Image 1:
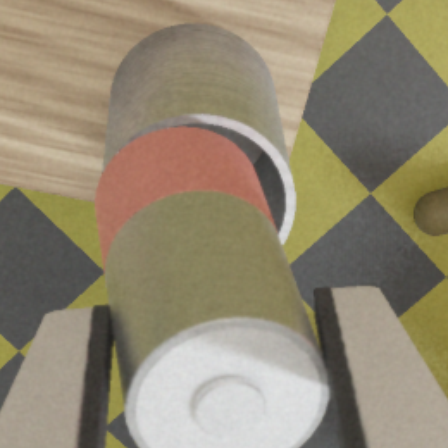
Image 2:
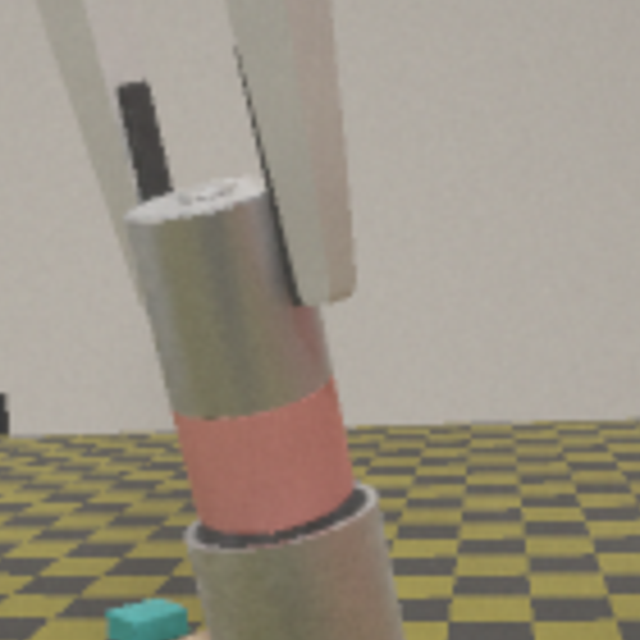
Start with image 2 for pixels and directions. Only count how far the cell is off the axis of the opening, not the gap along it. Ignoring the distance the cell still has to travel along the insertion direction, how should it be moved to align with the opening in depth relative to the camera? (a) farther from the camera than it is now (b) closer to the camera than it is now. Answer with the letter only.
b

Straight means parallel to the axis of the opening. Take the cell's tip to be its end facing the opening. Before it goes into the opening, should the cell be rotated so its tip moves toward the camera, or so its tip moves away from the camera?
It should be rotated so its tip moves toward the camera.
